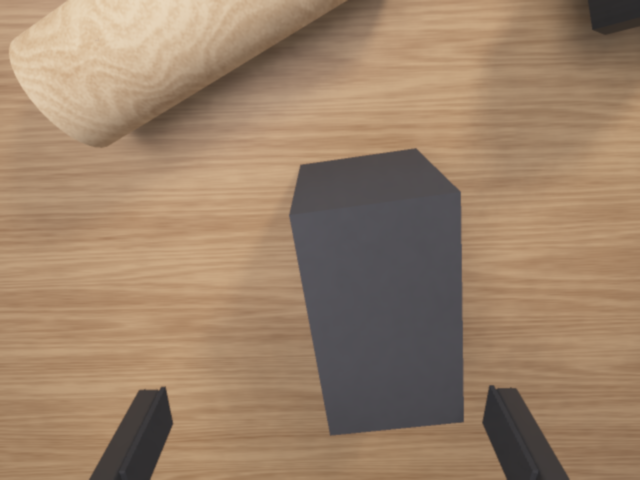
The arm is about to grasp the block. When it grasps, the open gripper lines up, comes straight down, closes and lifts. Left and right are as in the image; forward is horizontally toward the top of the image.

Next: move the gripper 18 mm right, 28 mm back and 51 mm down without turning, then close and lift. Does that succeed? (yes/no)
no

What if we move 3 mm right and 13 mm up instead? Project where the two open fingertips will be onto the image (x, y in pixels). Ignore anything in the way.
(164, 437) and (509, 436)

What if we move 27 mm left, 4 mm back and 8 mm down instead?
(104, 396) and (398, 395)

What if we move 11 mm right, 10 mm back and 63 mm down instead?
(240, 321) and (458, 320)

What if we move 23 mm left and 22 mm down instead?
(128, 361) and (403, 360)

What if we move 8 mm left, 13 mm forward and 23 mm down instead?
(165, 330) and (447, 328)

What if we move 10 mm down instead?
(179, 382) and (474, 381)

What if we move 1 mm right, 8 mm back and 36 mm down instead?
(204, 354) and (455, 353)

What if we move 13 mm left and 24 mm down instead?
(156, 357) and (428, 356)
